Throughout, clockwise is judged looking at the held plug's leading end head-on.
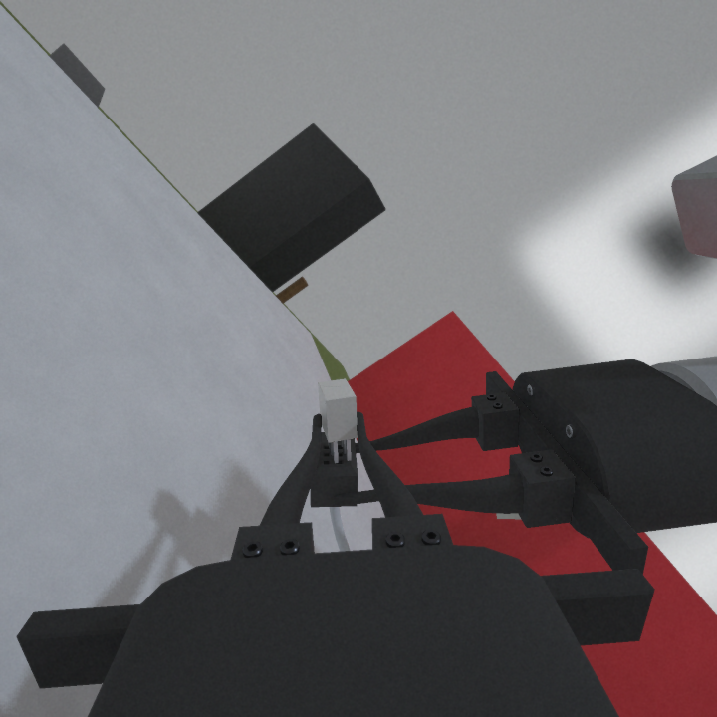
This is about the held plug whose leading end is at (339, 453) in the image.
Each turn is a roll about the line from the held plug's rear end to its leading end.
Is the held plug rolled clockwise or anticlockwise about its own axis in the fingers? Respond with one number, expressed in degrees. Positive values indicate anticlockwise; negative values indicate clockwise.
-11.5
